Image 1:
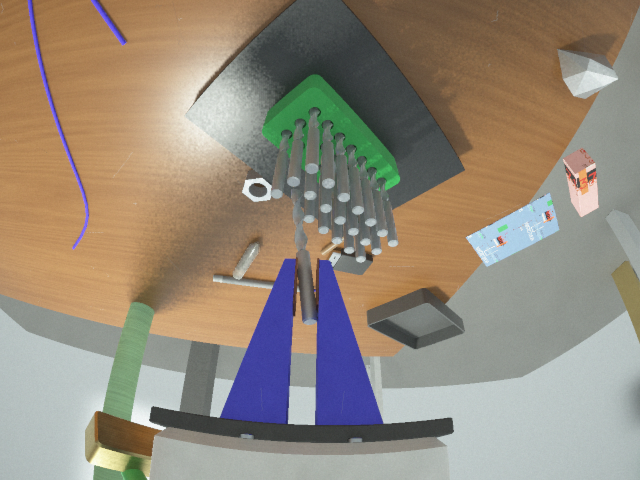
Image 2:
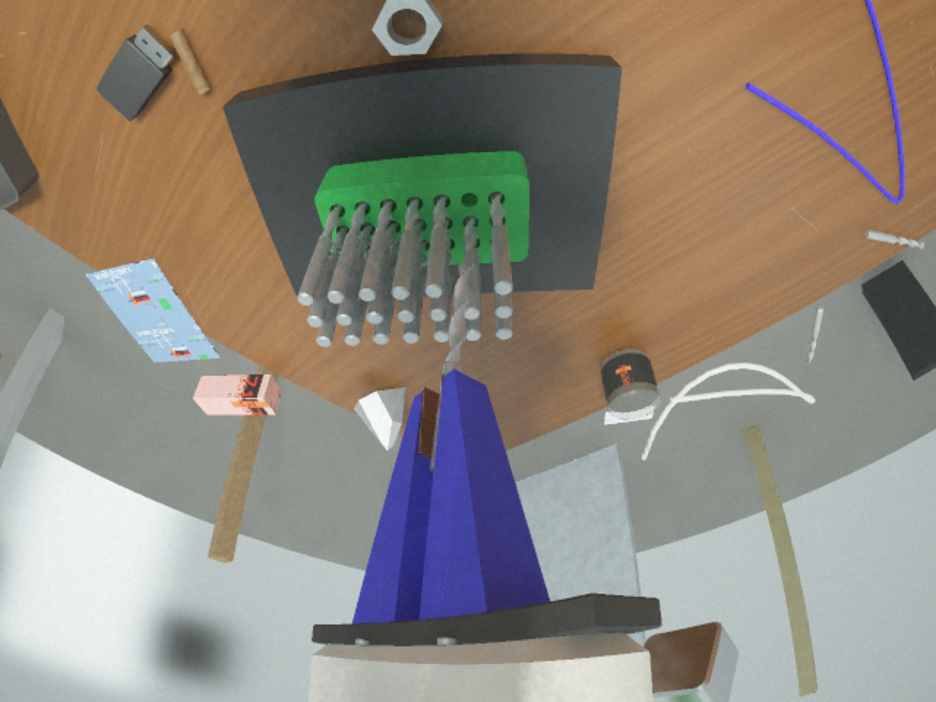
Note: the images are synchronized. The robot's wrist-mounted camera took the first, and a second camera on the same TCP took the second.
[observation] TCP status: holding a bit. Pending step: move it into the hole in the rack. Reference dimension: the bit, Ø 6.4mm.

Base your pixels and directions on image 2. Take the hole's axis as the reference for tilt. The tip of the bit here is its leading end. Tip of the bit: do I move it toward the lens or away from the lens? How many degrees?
Away from the lens, 6°

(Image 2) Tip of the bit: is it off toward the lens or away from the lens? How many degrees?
Toward the lens, 6°

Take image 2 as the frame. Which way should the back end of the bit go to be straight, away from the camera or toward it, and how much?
Toward the camera, 6 degrees.

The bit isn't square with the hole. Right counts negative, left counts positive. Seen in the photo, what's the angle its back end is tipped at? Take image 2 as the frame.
5°

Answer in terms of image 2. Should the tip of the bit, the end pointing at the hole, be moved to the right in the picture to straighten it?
No

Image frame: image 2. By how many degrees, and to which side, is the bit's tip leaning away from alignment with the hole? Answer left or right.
5 degrees, right
